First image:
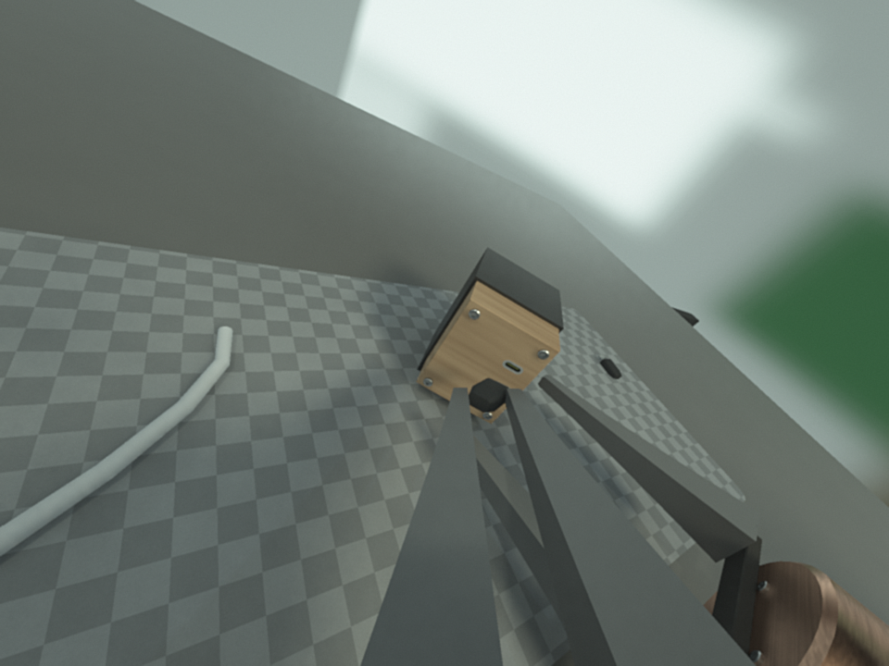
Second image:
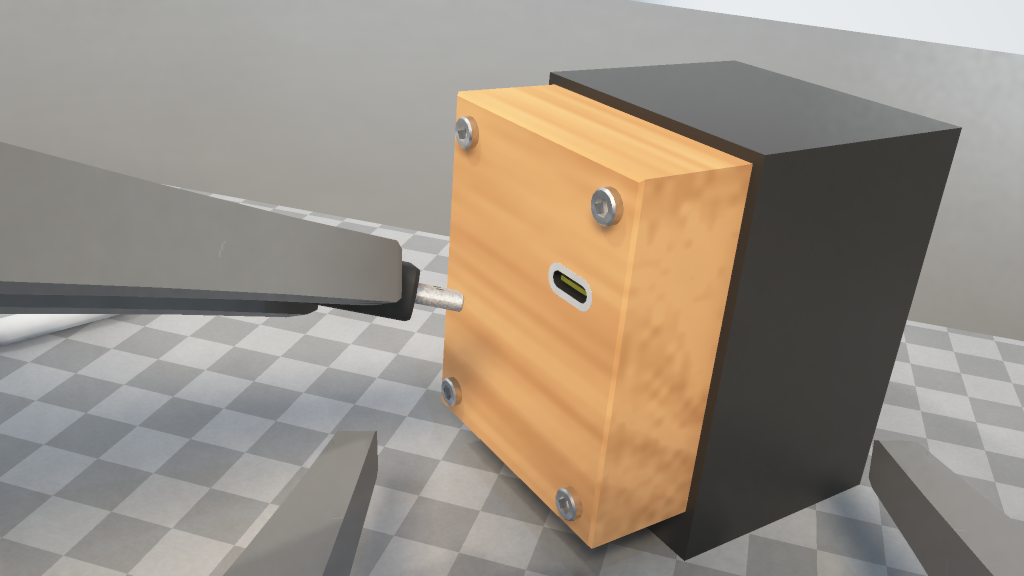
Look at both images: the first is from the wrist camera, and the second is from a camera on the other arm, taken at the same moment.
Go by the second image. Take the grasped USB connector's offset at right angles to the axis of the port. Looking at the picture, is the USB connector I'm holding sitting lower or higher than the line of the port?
higher

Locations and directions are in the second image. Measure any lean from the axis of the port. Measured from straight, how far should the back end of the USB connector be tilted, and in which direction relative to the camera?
18°, toward the camera

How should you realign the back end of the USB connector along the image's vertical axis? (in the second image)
Tilt it down

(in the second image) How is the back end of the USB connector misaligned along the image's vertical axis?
Tilted up

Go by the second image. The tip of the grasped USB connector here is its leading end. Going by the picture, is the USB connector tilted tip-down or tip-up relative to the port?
tip-down

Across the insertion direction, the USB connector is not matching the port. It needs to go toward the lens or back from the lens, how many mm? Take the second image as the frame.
Toward the lens, 4 mm.

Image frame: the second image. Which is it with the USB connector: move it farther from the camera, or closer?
Move it closer to the camera, 4 mm.

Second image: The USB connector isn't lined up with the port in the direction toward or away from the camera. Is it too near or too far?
Too far
